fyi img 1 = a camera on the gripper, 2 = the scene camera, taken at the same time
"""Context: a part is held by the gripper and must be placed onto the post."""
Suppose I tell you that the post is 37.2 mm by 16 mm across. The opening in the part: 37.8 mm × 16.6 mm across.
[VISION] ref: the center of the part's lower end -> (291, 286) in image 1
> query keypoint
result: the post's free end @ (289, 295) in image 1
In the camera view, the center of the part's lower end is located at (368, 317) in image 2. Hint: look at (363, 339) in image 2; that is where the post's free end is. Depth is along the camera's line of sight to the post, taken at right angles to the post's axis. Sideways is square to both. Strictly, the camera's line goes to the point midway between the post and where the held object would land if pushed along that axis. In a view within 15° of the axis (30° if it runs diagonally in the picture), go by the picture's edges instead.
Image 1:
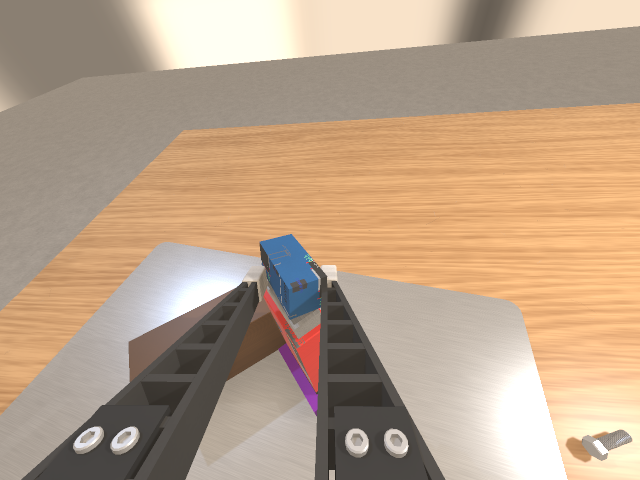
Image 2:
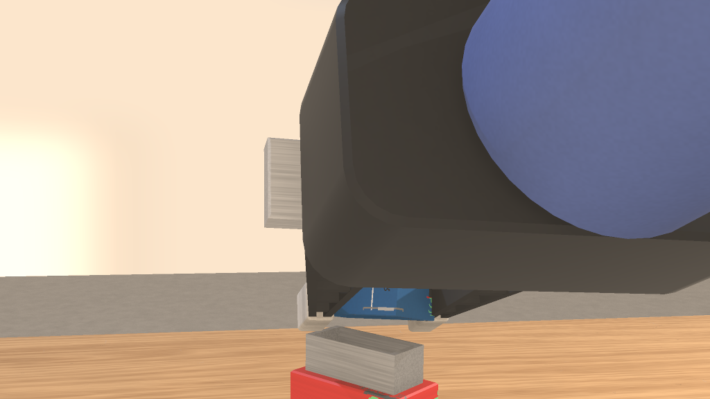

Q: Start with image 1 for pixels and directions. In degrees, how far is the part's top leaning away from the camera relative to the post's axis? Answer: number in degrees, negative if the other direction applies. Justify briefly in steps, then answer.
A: Leading end at (291, 286)
10 mm back along its center line: (290, 272)
If it were straight, that would be at (287, 276)
The difference has a component of 2.9 px away from the camera
At about 1.57 px/mm, that's 2.9 / 1.57 = 1.8 mm
Its top leans asin(1.8 / 10) = 10° that way, so its leading end points toward the camera
=> 10
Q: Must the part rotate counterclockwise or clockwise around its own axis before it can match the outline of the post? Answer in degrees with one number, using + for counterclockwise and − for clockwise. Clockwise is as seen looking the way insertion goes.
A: 6
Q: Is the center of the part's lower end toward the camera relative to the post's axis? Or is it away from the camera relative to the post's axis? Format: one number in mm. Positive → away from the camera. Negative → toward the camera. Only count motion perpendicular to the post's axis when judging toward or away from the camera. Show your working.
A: Image 1: leading end at (291, 286), post at (289, 295)
Image 2: leading end at (368, 317), post at (363, 339)
Let g be the gap along the axis, d the offset away from image 1's camera, and s the offset to the right in image 1
s ≈ 2.2 mm
In image 1 it looks 3.8 mm out along the axis: 0.54 g + 0.84 d - 0.01 s = 3.8
In image 2 it looks 7.2 mm out along the axis: 0.97 g + 0.21 d + 0.16 s = 7.2
Solving: g = 7.1 mm, d = 0.0 mm
=> 0.0
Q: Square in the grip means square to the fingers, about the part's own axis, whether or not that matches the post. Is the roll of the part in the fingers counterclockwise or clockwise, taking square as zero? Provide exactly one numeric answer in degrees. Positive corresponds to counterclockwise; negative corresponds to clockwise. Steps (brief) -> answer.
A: Across its leading end, its midline runs from (274, 292) to (306, 281)
Square in the fingers, that would run from (273, 286) to (308, 287)
So it's rolled about 30° counterclockwise
=> 30
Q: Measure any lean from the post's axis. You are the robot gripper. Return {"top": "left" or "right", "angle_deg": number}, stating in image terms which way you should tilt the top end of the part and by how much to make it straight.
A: {"top": "left", "angle_deg": 12}
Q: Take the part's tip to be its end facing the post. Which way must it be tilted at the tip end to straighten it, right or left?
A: right
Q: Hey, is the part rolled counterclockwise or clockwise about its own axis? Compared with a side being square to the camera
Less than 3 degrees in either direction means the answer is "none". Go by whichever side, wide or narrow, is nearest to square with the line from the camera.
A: Counterclockwise
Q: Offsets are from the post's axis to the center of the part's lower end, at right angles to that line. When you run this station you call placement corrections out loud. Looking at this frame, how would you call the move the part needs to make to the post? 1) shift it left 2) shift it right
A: 1
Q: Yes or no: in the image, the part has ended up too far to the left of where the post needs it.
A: No
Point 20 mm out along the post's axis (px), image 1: (282, 274)
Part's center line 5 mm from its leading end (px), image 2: (370, 302)
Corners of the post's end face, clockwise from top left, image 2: (305, 333), (336, 325), (423, 344), (394, 355)
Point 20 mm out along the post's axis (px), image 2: (364, 279)
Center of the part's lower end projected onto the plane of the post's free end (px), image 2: (368, 338)
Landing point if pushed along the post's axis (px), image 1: (293, 293)
